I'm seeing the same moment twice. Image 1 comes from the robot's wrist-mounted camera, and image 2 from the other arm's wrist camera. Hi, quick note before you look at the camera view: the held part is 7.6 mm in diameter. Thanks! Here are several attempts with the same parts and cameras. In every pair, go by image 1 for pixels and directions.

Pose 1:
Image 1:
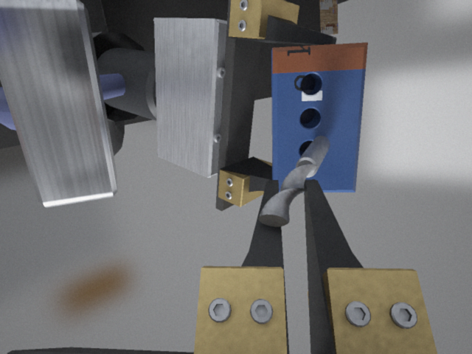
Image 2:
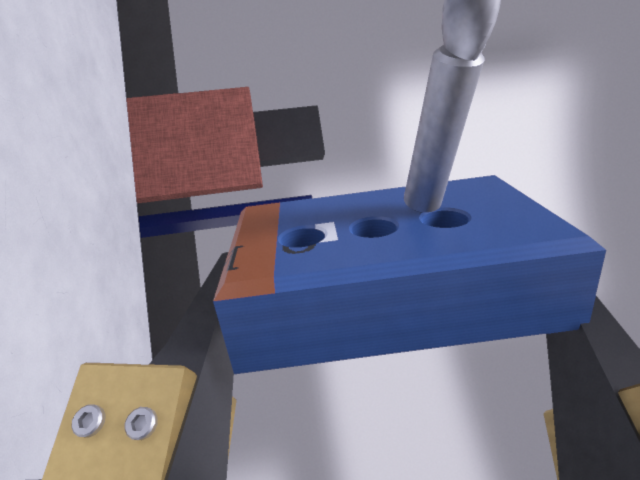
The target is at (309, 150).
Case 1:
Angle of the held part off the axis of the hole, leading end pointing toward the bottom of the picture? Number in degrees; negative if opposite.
-6
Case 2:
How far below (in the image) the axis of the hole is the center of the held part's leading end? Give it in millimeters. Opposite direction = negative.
-3.4
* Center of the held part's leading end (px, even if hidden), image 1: (321, 143)
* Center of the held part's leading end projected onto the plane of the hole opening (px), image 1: (320, 143)

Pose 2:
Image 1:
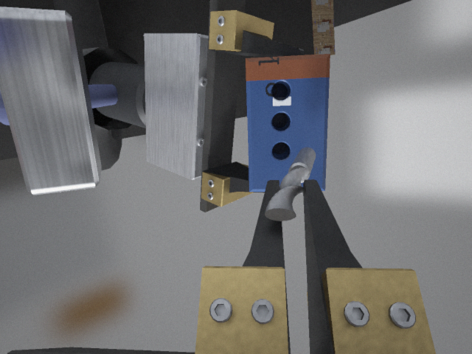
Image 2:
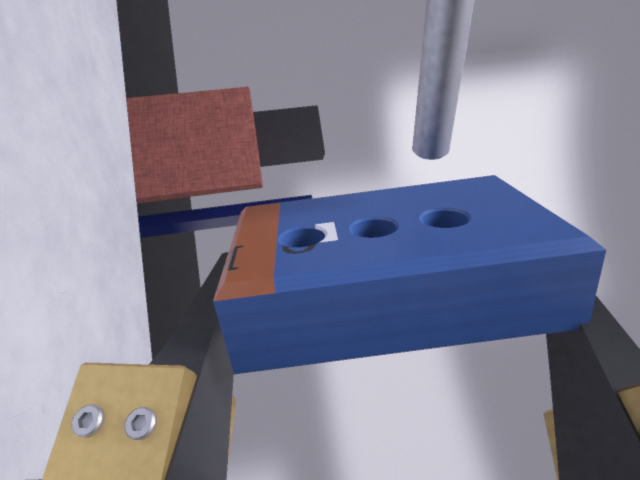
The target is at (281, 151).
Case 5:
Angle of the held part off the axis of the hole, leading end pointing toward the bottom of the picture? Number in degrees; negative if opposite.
-3
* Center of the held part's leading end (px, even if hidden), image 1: (307, 155)
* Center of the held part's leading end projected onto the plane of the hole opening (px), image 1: (304, 151)

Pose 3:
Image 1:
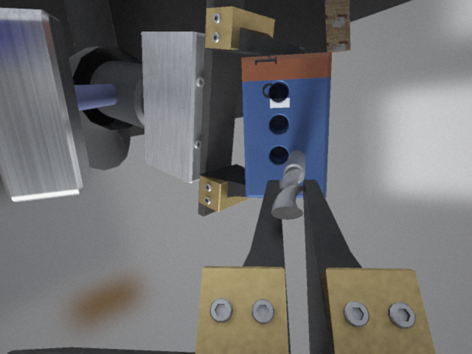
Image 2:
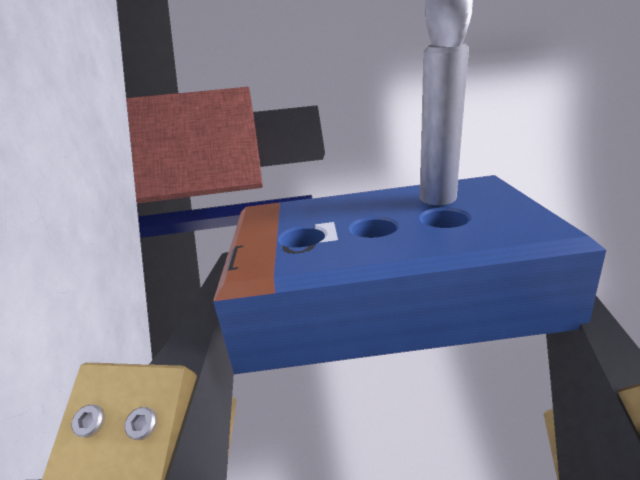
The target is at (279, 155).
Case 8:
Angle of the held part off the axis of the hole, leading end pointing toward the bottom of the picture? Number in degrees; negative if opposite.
0
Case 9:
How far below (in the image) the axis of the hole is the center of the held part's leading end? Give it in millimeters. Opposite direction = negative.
0.8
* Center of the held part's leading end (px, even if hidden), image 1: (296, 158)
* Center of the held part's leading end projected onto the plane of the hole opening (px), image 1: (296, 158)
